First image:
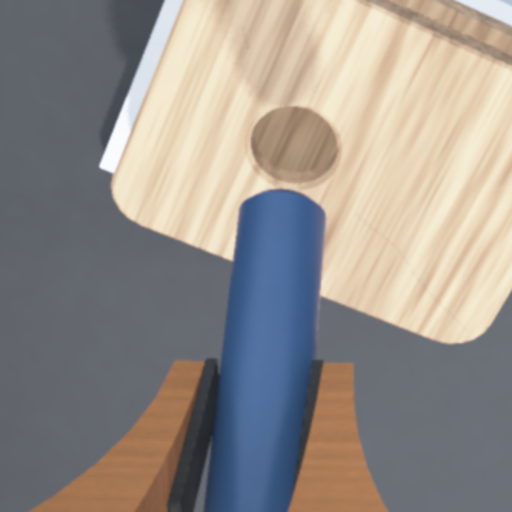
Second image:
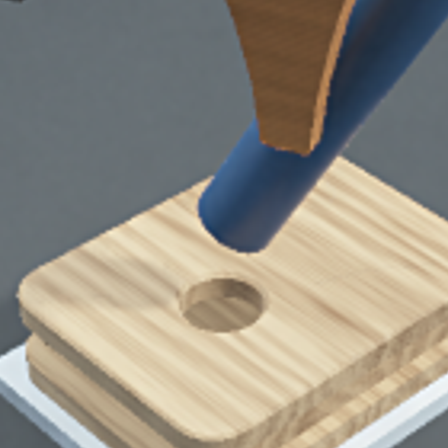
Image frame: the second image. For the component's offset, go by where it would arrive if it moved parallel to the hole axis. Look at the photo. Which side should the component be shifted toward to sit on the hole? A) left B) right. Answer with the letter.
A

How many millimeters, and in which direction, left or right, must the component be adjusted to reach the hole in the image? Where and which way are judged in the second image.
1.1 mm, left

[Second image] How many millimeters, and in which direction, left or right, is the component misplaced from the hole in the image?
1.1 mm, right

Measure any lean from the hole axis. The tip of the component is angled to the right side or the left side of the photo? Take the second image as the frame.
It is angled to the left side.

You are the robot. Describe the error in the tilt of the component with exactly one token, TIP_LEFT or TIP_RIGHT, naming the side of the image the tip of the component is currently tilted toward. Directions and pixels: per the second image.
TIP_LEFT

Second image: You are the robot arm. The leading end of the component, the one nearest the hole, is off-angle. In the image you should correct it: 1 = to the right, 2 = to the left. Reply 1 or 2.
1

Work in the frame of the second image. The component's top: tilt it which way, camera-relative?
Away from the camera.
